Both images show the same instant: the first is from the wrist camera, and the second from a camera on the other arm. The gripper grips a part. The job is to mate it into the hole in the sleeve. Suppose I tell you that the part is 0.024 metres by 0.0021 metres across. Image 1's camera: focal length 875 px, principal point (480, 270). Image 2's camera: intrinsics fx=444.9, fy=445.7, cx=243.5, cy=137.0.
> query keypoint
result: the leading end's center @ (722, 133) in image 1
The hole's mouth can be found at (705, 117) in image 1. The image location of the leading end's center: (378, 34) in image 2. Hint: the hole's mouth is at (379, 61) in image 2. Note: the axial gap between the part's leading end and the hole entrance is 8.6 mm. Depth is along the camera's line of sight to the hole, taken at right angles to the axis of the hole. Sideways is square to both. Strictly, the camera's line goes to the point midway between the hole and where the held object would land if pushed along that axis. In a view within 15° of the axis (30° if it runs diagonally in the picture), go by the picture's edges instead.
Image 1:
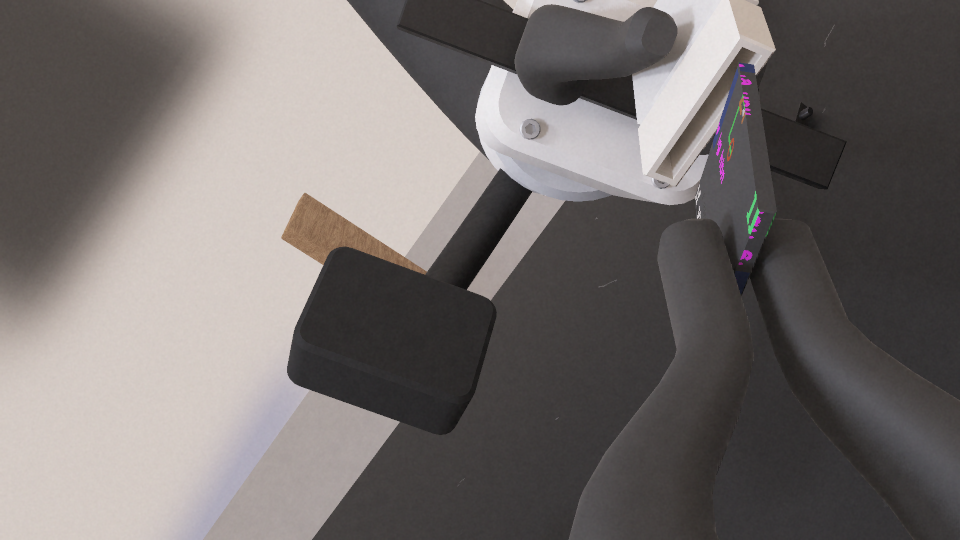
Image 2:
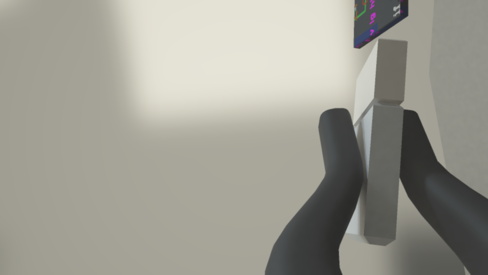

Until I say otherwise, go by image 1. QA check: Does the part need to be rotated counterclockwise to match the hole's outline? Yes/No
No

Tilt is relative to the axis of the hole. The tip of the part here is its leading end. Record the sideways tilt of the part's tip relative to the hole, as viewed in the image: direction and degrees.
Right, 4.2°

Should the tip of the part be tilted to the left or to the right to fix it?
The tip should be tilted to the left.

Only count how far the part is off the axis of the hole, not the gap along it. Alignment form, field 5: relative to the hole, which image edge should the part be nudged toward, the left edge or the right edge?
Left edge

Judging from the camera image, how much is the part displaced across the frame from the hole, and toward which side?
1.9 mm toward the right

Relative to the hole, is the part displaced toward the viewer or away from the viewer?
Toward the viewer

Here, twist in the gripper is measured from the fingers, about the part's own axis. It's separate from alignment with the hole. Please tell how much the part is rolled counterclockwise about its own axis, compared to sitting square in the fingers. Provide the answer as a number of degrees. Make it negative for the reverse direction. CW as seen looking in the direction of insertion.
-5.4
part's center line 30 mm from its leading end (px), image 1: (736, 274)
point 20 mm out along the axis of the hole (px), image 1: (722, 196)
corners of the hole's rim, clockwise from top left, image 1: (742, 46), (762, 55), (673, 179), (655, 172)
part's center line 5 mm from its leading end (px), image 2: (378, 15)
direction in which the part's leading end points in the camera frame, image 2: [-0.06, 0.99, -0.14]
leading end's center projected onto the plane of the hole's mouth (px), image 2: (375, 65)
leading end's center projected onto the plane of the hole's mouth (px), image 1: (715, 102)

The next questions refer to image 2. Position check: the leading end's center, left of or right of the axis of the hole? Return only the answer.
left
